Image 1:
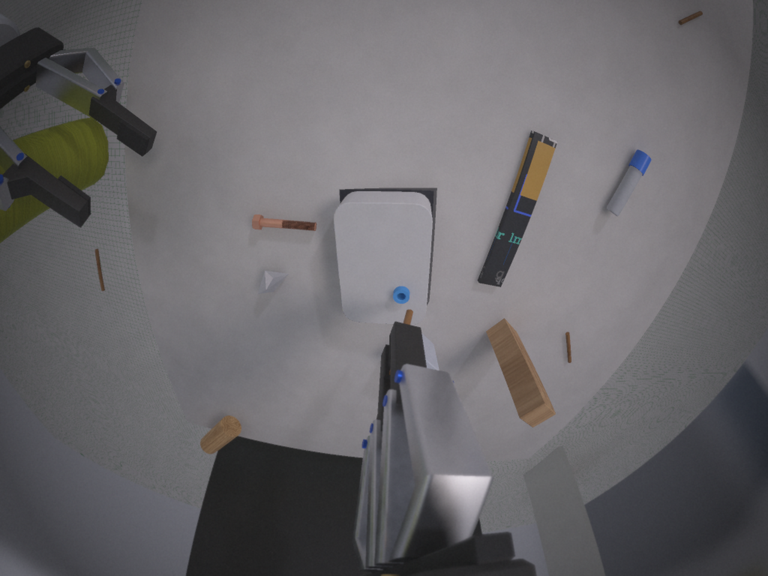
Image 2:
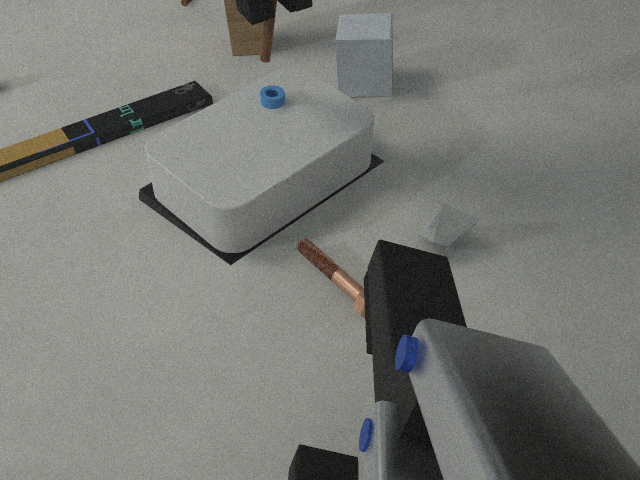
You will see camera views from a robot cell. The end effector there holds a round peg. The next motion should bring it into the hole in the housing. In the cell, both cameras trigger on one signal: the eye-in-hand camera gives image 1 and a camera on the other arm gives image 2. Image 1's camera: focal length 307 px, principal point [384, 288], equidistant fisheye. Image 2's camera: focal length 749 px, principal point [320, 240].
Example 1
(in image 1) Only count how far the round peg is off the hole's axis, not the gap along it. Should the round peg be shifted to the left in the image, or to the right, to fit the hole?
It should be shifted to the left.
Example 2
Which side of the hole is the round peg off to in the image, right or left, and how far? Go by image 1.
Right, 5.6 mm
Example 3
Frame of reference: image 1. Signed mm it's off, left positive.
-5.6 mm
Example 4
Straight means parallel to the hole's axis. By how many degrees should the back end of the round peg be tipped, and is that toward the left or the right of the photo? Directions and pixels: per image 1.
7°, toward the right.
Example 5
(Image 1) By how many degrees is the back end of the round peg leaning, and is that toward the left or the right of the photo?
7°, toward the left.
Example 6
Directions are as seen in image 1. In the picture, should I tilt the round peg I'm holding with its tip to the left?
Yes
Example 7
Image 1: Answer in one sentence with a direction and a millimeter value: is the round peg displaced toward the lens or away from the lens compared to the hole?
It is displaced 1.5 mm away from the lens.
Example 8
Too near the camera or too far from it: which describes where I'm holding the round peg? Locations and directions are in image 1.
Too far from it.
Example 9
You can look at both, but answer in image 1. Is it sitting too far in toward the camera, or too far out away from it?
Too far out away from it
